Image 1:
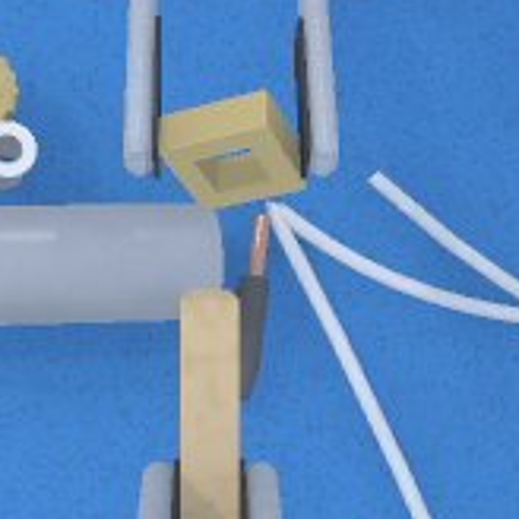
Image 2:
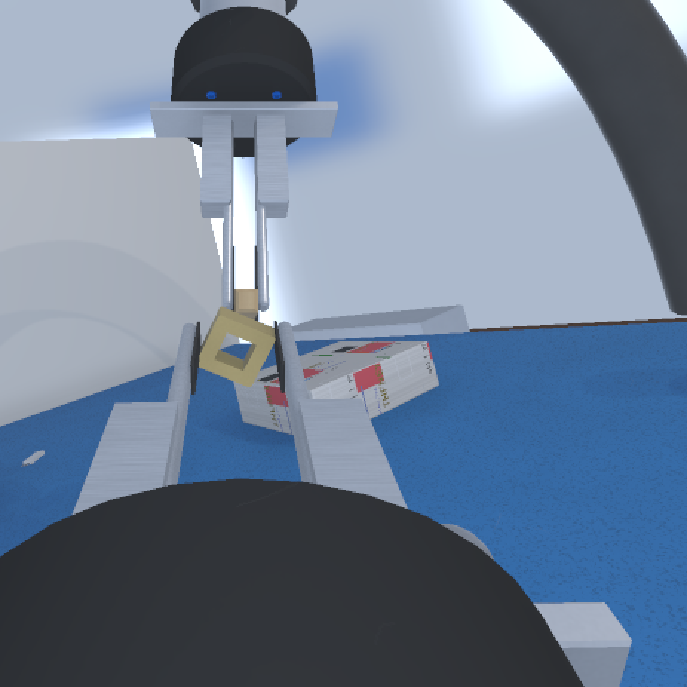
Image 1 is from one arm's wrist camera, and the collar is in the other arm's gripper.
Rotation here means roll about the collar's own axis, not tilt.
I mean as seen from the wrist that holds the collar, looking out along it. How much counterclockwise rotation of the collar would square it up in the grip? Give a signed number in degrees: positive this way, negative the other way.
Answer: 25

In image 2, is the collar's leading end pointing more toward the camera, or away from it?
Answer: away

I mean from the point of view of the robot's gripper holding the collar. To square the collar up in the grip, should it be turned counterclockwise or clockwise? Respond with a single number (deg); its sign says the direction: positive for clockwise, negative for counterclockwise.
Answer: -25
